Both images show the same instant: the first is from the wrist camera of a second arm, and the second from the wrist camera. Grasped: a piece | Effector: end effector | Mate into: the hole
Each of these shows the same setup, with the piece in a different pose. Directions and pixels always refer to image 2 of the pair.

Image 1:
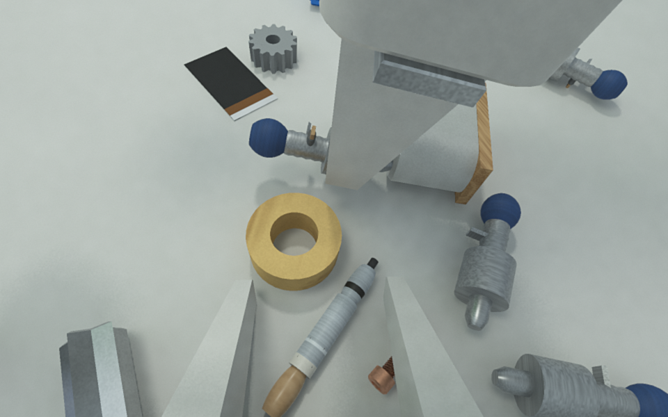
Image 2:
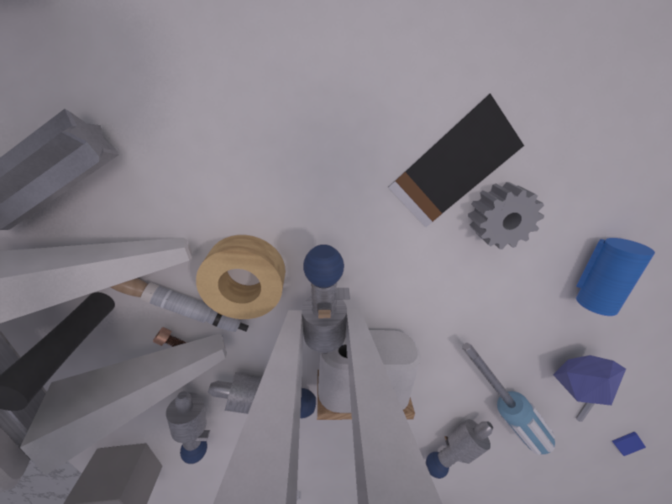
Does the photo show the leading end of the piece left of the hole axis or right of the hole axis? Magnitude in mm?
Left, 12 mm
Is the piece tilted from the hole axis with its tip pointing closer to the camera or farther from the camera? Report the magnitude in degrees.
Farther, 8 degrees
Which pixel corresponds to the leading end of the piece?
(324, 349)
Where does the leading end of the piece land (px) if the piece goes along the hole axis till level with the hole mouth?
(324, 350)

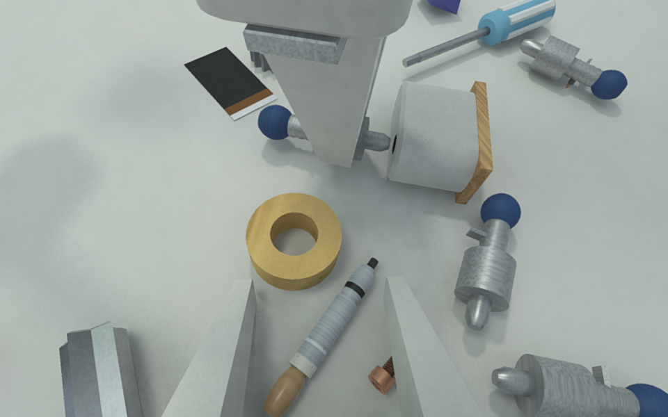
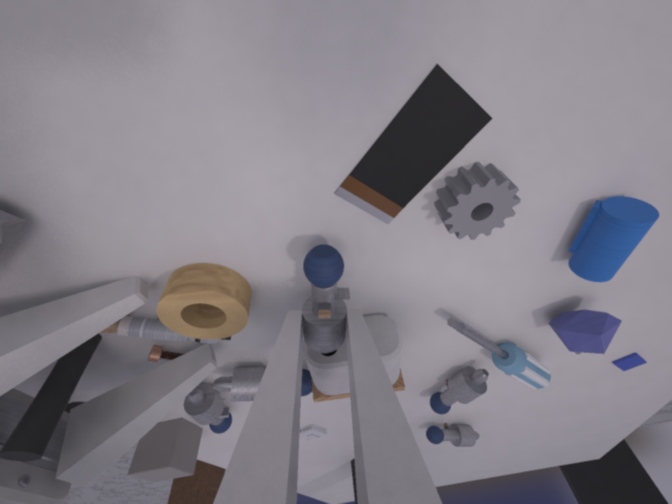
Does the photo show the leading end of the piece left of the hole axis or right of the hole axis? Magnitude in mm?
Left, 2 mm
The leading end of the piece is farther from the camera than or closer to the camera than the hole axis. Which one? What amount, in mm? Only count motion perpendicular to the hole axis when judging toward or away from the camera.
Closer, 2 mm
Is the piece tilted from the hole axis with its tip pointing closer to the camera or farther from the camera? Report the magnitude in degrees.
Closer, 6 degrees
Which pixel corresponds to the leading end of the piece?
(324, 349)
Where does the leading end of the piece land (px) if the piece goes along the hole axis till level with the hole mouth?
(325, 351)

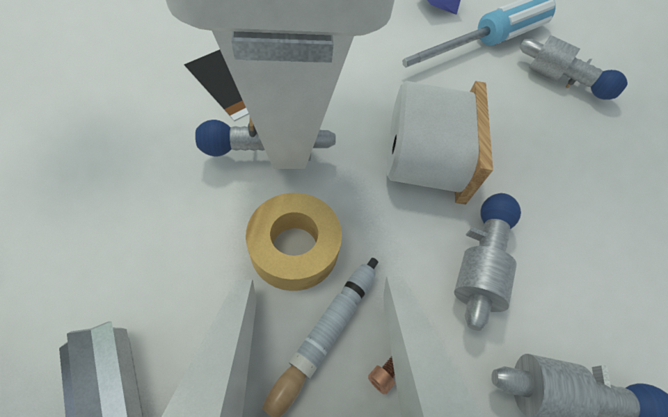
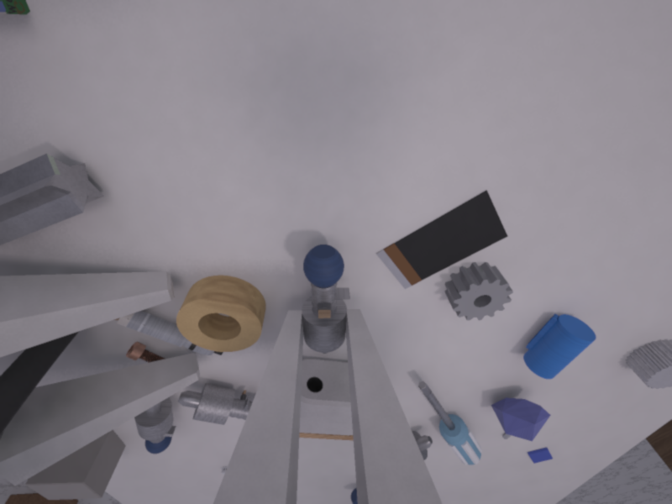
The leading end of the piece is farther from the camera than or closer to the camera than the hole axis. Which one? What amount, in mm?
Farther, 4 mm
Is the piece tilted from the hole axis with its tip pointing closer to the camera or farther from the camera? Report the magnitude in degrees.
Farther, 4 degrees
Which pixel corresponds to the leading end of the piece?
(324, 349)
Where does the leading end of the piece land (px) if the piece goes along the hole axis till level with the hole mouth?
(315, 378)
